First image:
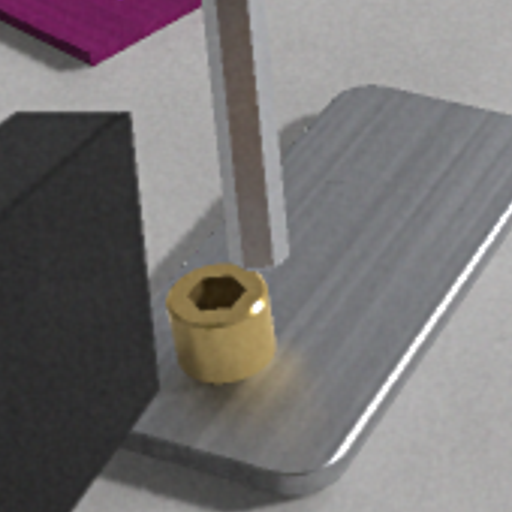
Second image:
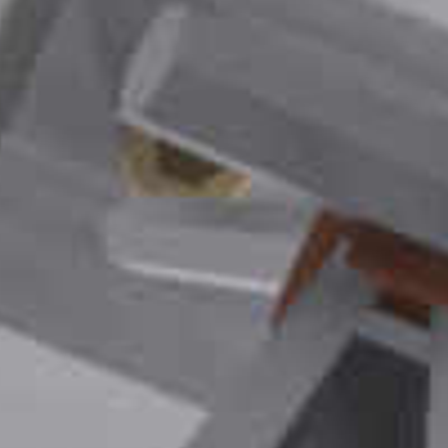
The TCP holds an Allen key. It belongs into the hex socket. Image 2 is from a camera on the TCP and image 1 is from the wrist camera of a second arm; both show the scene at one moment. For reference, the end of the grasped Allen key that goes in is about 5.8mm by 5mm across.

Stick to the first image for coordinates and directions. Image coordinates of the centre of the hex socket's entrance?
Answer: (216, 293)
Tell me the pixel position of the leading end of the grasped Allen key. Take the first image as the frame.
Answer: (259, 261)
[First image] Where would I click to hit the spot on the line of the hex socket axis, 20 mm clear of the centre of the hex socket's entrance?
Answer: (188, 135)
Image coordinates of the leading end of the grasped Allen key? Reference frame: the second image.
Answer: (137, 232)
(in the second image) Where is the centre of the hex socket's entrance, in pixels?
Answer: (190, 150)
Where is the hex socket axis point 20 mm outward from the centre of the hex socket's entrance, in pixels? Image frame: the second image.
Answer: (195, 158)
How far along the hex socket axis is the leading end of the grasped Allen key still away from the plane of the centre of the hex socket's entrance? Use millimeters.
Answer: 7.3 mm
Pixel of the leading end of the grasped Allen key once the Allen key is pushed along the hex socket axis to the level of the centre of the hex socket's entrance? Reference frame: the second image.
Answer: (137, 227)
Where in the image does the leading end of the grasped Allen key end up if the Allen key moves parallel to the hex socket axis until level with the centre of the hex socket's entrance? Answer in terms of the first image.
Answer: (268, 316)
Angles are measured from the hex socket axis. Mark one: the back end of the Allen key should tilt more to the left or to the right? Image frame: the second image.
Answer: left
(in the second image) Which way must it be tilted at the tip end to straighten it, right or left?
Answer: right
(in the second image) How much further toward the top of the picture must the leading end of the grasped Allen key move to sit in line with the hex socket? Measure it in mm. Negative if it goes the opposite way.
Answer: 5.8
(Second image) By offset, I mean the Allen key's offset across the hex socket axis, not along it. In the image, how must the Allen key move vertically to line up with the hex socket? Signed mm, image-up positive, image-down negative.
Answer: +5.8 mm
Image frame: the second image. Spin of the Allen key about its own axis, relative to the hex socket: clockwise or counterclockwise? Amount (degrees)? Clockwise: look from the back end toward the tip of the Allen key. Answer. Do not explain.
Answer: 0°
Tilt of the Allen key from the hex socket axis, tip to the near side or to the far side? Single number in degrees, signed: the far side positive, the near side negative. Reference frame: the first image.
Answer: -18
